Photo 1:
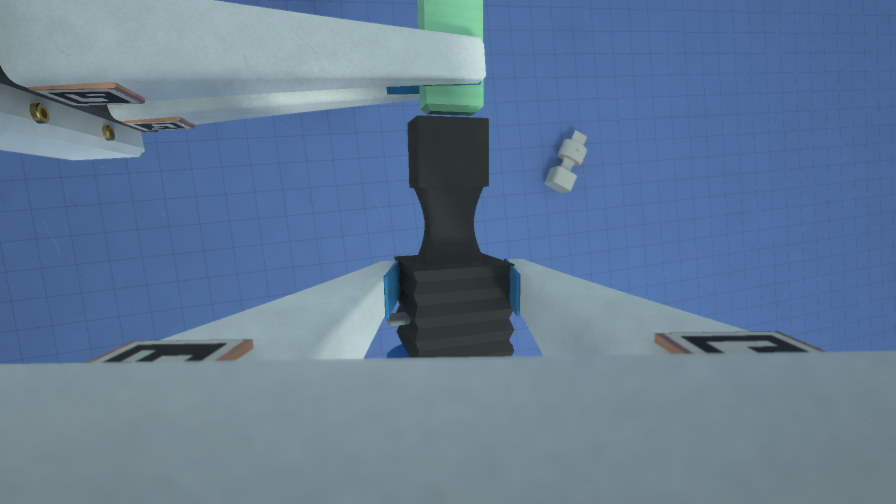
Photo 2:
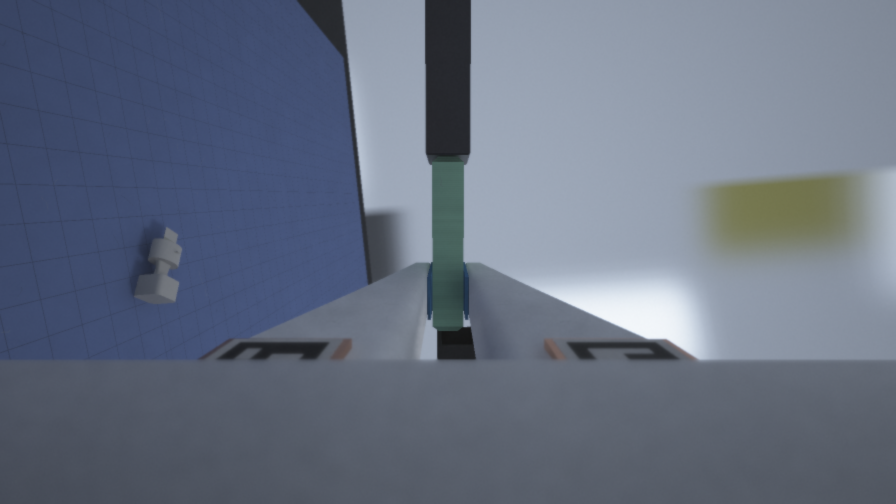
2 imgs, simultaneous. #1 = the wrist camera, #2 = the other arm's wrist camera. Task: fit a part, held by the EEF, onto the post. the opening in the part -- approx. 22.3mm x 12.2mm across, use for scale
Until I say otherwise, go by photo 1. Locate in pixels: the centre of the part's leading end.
(447, 120)

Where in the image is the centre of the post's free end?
(451, 113)

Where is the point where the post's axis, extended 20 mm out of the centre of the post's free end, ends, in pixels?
(452, 170)

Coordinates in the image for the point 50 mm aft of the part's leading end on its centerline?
(449, 261)

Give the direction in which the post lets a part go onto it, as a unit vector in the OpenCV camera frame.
[-0.02, -0.99, -0.14]

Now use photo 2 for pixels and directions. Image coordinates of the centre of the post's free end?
(447, 324)

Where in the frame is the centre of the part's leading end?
(458, 335)

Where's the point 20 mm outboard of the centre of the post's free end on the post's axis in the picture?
(447, 378)

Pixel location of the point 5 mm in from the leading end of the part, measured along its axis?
(458, 349)

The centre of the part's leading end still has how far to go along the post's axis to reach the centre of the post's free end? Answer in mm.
3 mm

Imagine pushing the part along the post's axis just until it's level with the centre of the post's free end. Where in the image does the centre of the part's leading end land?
(458, 326)

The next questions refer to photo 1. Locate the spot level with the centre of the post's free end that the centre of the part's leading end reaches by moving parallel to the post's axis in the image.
(447, 111)

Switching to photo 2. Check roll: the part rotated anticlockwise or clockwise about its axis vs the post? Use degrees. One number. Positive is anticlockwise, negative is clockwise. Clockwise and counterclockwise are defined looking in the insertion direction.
-2

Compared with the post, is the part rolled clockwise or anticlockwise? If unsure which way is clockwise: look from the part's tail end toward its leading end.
clockwise

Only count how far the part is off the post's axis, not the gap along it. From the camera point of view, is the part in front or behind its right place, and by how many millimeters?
In front, 3 mm

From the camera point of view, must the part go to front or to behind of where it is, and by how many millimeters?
To behind, 3 mm

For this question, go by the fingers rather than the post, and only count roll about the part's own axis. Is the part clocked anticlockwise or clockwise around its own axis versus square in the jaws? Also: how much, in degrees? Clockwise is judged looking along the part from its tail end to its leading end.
clockwise, 18°

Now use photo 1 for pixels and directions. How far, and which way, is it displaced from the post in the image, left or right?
1 mm left

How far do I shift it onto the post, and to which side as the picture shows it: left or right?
1 mm to the right

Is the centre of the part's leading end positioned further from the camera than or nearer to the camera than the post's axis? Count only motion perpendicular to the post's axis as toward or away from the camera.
nearer

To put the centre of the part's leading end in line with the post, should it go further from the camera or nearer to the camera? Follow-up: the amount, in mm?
further, 4 mm
